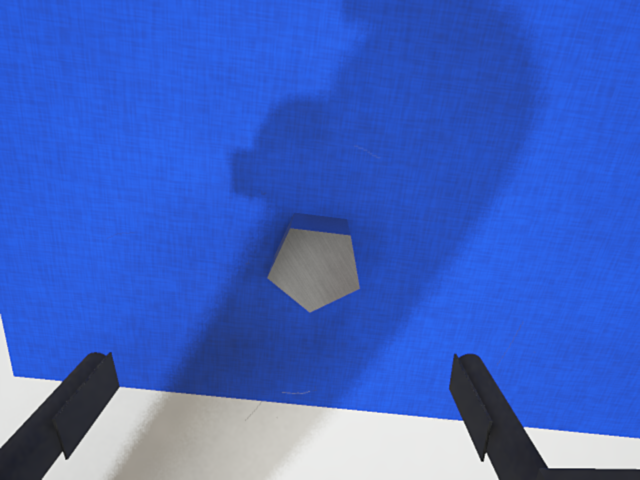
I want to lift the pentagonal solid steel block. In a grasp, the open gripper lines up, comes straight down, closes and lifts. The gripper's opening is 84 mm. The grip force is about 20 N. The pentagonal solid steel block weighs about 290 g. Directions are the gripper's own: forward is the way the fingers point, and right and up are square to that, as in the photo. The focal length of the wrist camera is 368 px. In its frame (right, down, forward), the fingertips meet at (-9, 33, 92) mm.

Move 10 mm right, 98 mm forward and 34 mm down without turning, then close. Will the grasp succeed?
No.
